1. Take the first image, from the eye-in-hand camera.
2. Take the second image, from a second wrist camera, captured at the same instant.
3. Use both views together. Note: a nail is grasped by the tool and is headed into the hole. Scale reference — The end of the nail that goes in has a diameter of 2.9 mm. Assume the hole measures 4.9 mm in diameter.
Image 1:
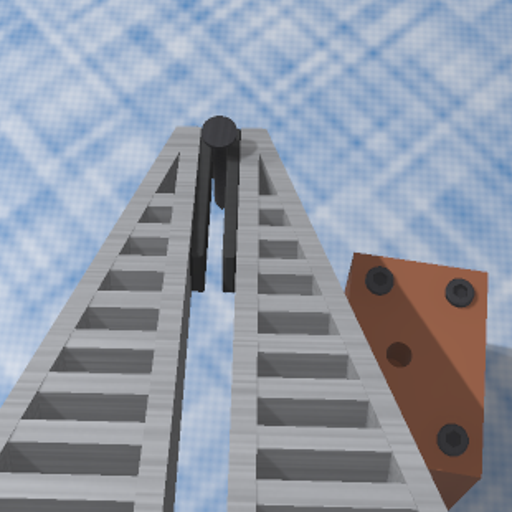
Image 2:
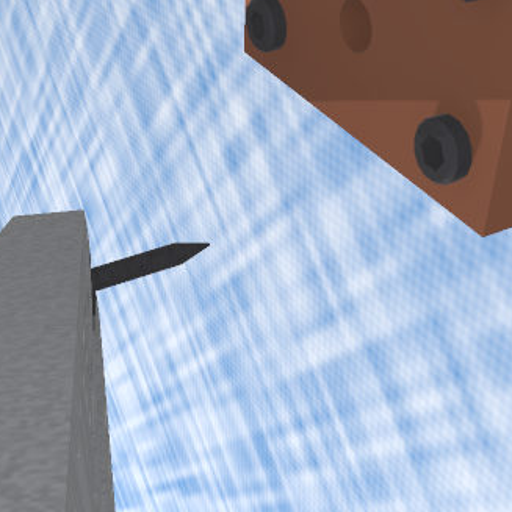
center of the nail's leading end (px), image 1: x=222, y=209
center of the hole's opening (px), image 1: x=399, y=354
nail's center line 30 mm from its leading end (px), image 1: x=219, y=135
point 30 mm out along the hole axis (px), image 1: x=424, y=297
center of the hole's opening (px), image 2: x=355, y=25
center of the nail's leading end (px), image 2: x=208, y=244
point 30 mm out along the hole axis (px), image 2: x=35, y=106
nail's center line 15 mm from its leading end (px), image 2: x=99, y=277
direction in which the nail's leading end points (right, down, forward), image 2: [0.91, -0.29, 0.29]
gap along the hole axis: 1.9 mm
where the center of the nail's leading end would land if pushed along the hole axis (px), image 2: x=222, y=239
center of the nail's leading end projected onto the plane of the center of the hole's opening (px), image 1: x=222, y=213

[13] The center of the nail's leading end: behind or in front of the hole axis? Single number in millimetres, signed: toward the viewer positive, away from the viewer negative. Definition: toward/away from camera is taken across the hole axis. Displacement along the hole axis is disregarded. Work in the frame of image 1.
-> -22.8

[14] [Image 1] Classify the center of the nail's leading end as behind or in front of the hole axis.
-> behind
